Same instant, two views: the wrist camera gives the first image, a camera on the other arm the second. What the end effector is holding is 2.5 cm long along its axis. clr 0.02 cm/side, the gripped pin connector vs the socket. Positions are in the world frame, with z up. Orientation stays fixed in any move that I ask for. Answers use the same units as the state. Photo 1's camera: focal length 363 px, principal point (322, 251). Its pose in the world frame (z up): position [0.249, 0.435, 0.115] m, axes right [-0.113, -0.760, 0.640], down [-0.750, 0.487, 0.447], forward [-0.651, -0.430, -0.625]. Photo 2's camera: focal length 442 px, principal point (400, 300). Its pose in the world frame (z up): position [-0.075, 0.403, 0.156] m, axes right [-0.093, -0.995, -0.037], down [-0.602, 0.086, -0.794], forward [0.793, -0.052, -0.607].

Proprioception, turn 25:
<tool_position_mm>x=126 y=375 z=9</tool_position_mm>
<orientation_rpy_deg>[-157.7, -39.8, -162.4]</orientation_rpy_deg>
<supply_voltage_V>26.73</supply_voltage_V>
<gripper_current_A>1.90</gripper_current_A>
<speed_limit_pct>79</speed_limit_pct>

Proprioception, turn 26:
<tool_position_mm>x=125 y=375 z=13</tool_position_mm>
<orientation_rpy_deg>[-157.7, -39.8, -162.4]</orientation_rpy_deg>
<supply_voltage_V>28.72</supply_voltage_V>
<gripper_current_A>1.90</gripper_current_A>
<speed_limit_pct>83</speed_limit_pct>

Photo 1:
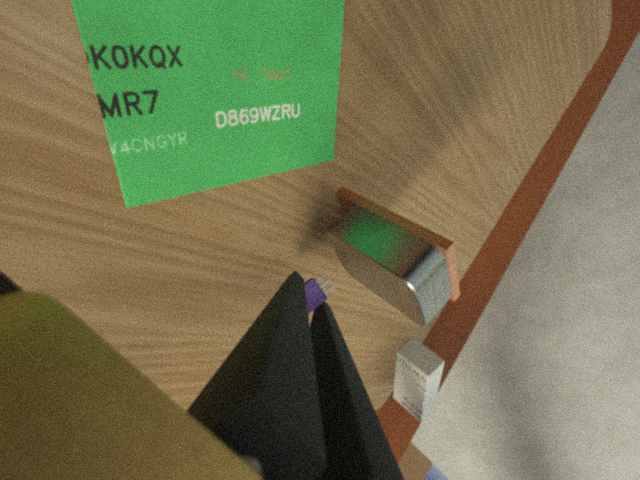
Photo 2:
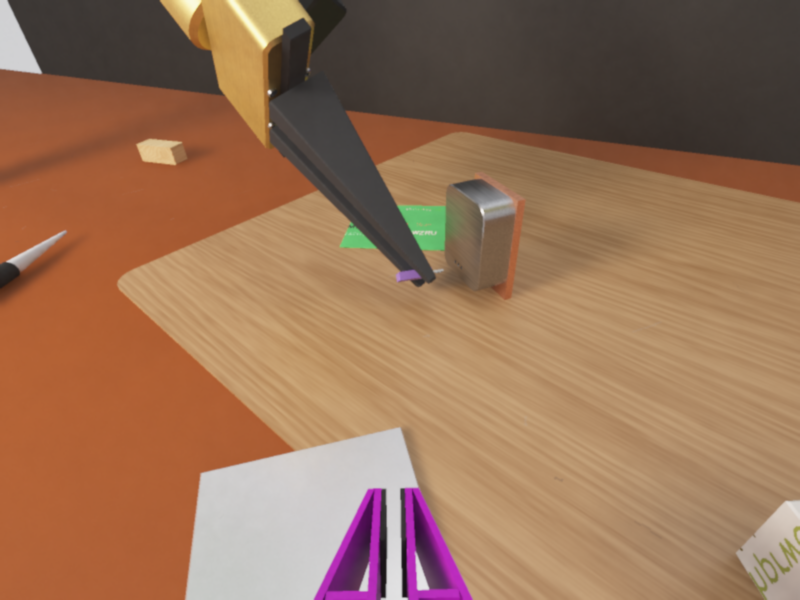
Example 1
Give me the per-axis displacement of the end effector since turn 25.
x=-1 y=0 z=4
